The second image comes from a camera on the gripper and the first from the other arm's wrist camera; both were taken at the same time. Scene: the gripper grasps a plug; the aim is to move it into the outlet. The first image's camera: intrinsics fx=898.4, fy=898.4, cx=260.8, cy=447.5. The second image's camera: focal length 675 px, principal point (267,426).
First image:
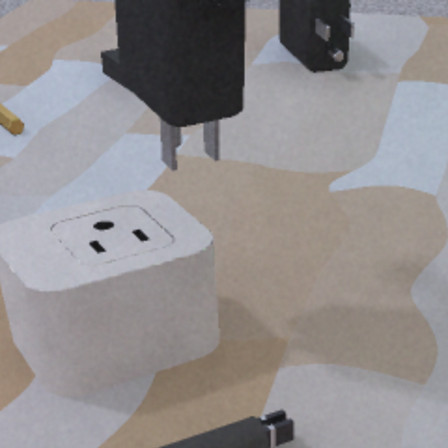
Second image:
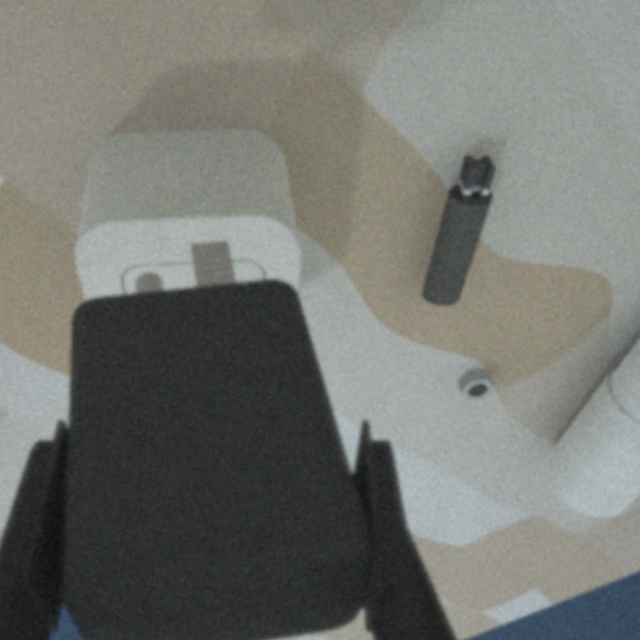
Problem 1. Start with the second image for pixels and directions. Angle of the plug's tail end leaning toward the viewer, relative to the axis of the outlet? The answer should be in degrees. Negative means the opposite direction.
1
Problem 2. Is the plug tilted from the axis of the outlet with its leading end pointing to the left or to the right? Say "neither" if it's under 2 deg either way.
left
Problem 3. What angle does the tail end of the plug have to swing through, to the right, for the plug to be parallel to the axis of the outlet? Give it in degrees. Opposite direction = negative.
-5
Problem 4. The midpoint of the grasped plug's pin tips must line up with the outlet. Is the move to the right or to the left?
right
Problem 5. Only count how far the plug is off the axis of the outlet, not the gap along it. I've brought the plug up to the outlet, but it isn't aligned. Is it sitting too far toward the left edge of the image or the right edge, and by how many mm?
The left edge, 3 mm
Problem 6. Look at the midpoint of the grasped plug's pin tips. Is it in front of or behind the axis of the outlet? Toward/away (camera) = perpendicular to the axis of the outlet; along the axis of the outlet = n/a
in front
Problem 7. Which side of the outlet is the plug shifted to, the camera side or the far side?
The camera side, 23 mm.
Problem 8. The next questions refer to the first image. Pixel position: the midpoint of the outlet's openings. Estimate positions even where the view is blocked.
(111,233)
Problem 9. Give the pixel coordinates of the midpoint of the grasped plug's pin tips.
(182,153)
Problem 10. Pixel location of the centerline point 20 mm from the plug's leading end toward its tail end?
(180,80)
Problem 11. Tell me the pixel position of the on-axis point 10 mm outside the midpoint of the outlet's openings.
(107,199)
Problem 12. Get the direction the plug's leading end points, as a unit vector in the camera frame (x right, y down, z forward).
[-0.03, 0.72, 0.70]
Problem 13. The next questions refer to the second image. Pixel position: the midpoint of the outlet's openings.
(197,313)
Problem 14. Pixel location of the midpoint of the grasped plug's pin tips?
(182,277)
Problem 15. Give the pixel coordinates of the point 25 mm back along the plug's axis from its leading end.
(196,379)
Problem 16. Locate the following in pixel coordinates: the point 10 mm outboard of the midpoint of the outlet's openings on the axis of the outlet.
(198,345)
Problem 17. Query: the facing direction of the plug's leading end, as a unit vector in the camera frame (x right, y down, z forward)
[-0.16, -0.76, 0.63]
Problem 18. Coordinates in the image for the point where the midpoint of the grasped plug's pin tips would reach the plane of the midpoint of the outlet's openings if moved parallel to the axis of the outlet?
(183,220)
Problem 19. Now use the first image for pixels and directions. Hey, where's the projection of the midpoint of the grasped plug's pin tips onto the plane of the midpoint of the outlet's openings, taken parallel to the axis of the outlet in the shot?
(186,212)
